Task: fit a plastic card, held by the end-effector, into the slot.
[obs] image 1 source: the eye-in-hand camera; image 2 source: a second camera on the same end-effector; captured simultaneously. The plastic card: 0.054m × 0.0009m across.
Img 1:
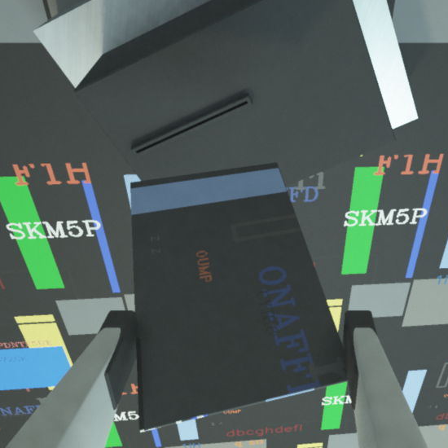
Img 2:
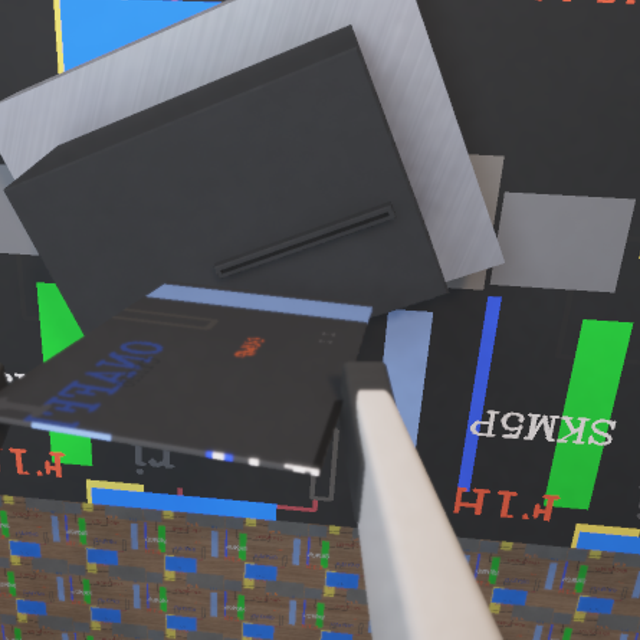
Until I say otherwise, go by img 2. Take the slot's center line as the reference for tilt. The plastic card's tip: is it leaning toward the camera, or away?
away

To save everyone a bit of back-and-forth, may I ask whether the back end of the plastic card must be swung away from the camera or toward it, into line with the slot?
Away

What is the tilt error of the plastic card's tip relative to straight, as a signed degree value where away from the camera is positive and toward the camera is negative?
+12°

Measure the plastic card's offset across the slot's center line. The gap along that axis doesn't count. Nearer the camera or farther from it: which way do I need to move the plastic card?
Farther from it.

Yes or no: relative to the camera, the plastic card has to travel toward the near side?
No

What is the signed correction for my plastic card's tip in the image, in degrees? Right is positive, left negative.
-10°

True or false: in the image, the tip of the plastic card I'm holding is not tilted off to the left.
True

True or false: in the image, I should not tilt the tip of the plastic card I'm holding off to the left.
False

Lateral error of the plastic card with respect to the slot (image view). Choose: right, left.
Left

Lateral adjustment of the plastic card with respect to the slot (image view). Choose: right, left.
Right

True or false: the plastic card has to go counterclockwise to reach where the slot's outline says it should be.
True.
